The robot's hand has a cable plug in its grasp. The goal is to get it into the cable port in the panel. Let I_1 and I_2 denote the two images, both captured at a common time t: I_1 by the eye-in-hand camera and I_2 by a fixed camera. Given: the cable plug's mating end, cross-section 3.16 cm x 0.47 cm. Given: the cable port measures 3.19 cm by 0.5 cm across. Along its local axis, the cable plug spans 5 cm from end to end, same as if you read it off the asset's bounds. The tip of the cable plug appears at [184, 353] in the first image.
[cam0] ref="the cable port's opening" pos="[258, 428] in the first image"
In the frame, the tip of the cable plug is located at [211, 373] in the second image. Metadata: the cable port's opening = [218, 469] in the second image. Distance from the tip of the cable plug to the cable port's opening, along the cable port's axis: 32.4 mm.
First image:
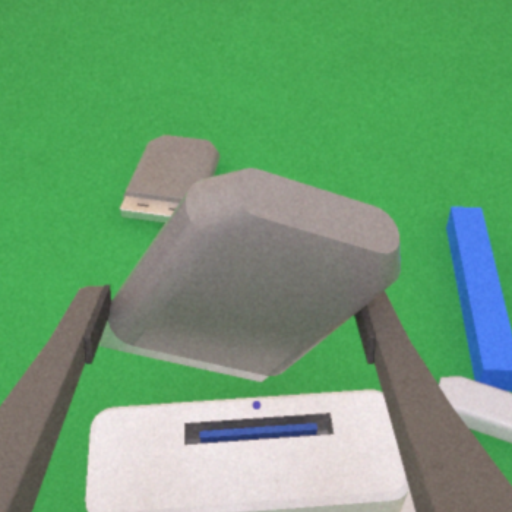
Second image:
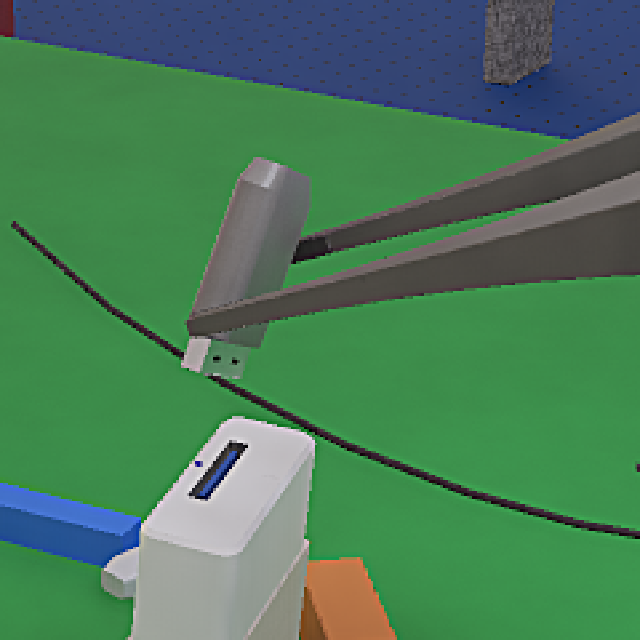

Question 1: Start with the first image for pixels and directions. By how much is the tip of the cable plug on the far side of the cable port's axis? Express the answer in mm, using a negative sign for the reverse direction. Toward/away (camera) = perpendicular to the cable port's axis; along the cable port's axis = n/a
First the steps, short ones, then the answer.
The first image: tip at [184, 353], cable port at [258, 428]
The second image: tip at [211, 373], cable port at [218, 469]
Let g be the gap along the axis, d the offset away from the first image's camera, and s the offset to the right in the first image
s ≈ -14.2 mm
In the first image it looks 12.6 mm out along the axis: 0.43 g + 0.9 d + 0.08 s = 12.6
In the second image it looks 22.0 mm out along the axis: 0.88 g + 0.14 d + 0.45 s = 22.0
Solving: g = 32.3 mm, d = -0.2 mm
Answer: -0.2

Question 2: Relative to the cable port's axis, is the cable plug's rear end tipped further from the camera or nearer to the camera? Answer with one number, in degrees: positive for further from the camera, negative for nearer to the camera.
-7

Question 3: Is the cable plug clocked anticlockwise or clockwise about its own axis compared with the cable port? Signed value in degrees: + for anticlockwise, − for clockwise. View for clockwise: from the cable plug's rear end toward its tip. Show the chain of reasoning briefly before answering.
Across its tip, its midline runs from [101, 334] to [261, 370]
Matched to the cable port, that would run from [100, 340] to [261, 364]
So it's rolled about 4° clockwise
Answer: -4
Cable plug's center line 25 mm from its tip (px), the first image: [242, 292]
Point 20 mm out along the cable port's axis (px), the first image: [260, 381]
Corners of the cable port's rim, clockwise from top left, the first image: [184, 422], [330, 412], [334, 434], [184, 445]
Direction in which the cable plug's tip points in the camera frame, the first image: [-0.43, 0.56, 0.71]
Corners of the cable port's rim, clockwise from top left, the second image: [230, 440], [249, 444], [206, 500], [186, 495]
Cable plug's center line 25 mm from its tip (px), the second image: [247, 270]
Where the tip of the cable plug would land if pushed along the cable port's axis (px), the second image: [199, 495]
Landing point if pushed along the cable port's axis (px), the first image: [192, 433]

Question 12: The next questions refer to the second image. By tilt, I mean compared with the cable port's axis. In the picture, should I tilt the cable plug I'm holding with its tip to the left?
No
